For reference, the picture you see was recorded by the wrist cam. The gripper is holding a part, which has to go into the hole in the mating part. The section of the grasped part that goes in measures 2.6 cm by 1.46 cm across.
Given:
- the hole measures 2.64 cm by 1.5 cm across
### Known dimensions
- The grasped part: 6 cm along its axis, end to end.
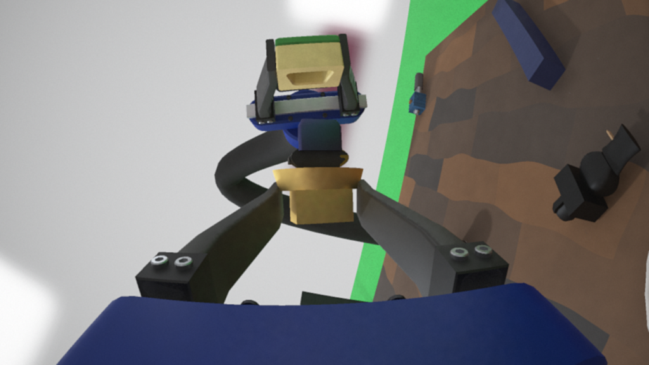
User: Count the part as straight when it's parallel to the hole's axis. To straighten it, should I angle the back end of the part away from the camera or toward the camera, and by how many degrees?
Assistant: Toward the camera, 6 degrees
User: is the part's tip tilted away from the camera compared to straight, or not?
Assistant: no
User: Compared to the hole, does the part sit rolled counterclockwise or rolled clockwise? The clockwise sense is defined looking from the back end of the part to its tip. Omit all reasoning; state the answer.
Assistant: Clockwise
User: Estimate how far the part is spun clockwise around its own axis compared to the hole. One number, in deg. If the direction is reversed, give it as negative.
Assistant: +9
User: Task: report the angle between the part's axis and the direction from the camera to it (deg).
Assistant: 76°
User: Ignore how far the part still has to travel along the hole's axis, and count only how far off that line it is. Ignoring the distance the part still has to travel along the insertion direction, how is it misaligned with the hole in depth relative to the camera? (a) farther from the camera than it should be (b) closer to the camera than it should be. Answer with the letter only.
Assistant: a
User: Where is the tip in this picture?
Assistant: [317, 121]
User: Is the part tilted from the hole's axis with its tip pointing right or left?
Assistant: Right
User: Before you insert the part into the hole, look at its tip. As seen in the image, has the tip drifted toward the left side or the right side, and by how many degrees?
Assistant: The right side, 5 degrees
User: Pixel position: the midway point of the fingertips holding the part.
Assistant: [319, 198]
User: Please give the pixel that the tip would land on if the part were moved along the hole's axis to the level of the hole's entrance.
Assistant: [313, 83]
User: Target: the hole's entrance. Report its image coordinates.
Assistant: [309, 78]
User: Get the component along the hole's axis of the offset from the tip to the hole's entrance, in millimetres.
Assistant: 26.2 mm
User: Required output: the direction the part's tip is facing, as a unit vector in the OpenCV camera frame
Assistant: [-0.03, -1.00, 0.04]
